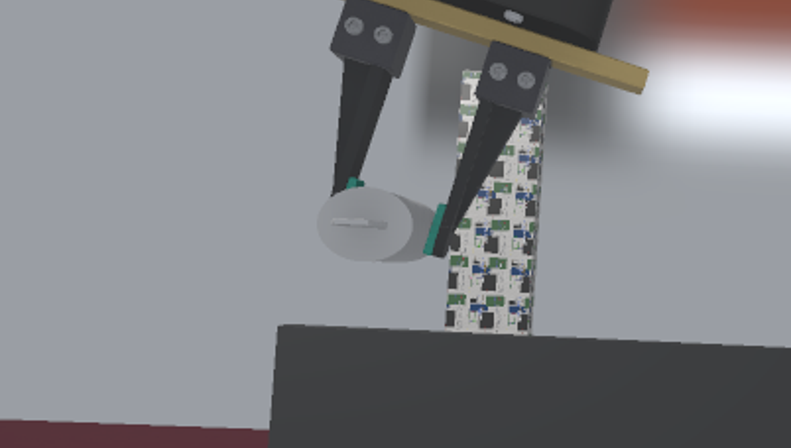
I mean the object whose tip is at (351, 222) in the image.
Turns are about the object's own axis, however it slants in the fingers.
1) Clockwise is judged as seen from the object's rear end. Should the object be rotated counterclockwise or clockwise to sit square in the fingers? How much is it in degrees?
Counterclockwise, 13 degrees

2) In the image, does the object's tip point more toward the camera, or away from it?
Toward
